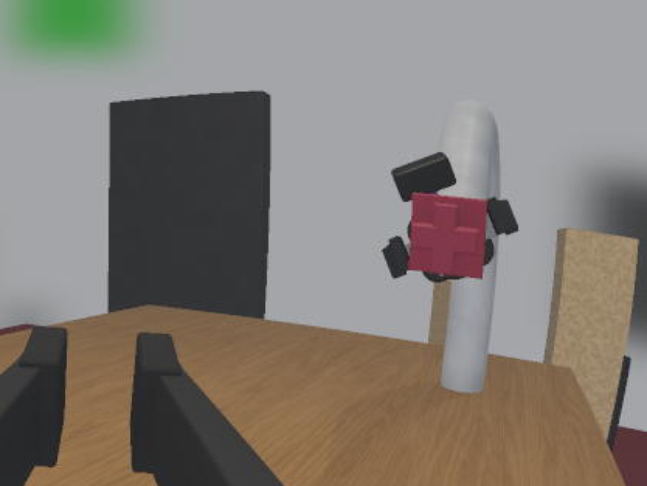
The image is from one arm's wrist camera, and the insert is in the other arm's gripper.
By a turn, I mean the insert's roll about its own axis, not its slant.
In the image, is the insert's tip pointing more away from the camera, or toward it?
toward
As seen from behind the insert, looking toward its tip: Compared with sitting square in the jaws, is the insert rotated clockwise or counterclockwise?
counterclockwise
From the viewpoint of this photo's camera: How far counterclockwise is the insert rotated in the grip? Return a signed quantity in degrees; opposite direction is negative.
-26.5
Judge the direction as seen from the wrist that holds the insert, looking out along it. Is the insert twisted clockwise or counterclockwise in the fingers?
counterclockwise
